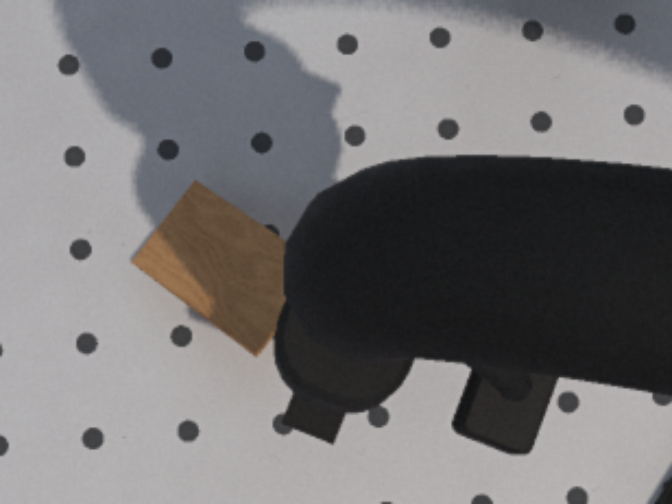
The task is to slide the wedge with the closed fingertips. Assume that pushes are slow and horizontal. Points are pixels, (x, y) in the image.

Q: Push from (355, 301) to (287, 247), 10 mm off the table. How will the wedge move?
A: It slides, and turns counterclockwise by about 30° (seen from above).
